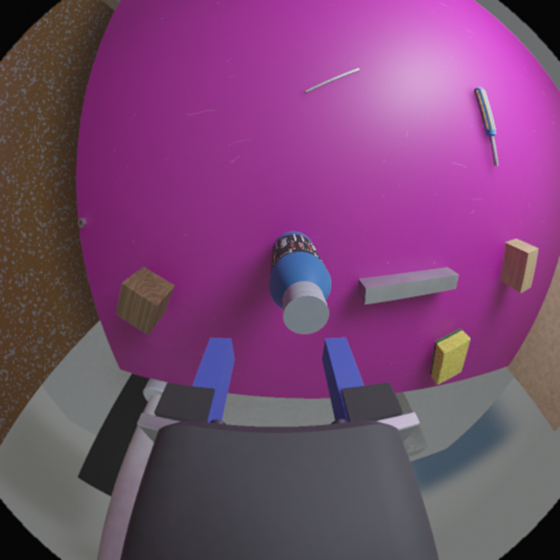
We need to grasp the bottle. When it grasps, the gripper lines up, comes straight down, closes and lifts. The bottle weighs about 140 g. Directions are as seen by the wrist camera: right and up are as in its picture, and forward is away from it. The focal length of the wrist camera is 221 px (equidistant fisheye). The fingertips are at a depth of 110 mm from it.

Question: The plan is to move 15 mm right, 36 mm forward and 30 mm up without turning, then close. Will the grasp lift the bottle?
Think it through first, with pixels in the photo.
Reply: Open fingertips: [265, 288] and [334, 288]
Their height above the table: 112 mm
Way in: clear.
The fingers overlap it by 20 mm from their tips.
Width at the pads: 27 mm
Once gripped, the pads press on it about 5° from head-on.
Weight: about 140 g
Center of mass: [296, 269], 8 mm horizontally from the middle of where it's gripped
The pads can hold that.
Answer: Yes

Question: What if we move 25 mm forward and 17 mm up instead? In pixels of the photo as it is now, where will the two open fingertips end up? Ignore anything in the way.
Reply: [240, 310] and [316, 310]

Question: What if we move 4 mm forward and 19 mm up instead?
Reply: [233, 311] and [322, 311]
